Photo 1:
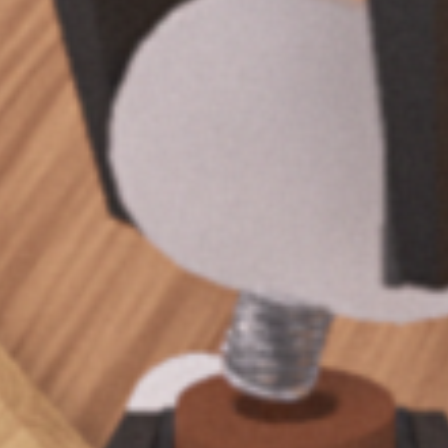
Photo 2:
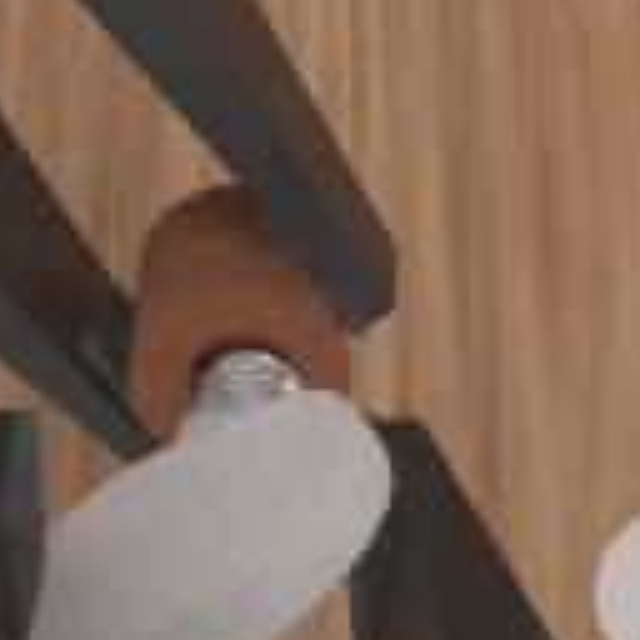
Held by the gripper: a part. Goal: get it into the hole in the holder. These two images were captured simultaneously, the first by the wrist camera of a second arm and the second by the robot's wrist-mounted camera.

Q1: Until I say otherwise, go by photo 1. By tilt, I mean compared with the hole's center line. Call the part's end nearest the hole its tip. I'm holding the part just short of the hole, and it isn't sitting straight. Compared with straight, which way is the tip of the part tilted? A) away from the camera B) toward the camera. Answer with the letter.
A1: A

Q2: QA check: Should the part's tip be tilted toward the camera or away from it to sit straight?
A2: The tip should be tilted 9.6° toward the camera.

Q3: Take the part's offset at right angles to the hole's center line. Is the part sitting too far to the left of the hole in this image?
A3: Yes

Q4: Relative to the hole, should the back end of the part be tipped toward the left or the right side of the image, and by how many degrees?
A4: Toward the left side, 15.1 degrees

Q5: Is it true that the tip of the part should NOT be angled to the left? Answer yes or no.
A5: yes
